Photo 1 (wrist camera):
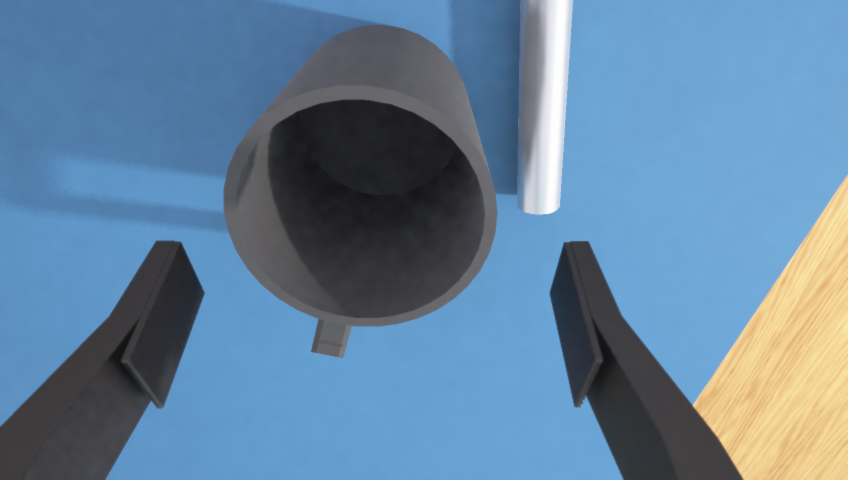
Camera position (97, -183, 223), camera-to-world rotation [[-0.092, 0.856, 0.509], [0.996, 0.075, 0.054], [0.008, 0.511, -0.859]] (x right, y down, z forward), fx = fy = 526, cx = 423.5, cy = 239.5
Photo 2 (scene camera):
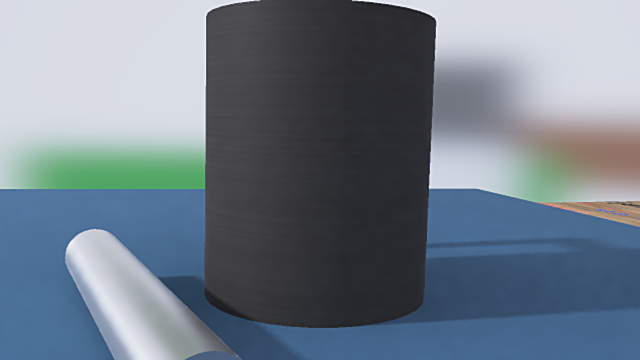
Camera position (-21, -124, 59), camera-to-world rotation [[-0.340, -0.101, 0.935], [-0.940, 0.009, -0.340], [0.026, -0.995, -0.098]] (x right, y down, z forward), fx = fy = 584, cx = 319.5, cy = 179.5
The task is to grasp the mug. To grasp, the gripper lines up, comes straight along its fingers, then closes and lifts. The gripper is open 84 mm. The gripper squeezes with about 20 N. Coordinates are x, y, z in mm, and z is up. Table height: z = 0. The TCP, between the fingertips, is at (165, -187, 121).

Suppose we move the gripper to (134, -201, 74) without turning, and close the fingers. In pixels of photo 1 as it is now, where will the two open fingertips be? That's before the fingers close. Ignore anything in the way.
(192, 75) and (494, 76)

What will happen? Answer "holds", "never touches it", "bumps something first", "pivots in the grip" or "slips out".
slips out

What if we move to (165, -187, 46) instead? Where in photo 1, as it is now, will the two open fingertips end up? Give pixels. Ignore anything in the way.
(272, 149) and (508, 150)

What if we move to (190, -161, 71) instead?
(335, 251) and (581, 251)

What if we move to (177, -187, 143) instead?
(163, 371) and (566, 371)

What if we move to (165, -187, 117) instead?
(201, 256) and (551, 257)
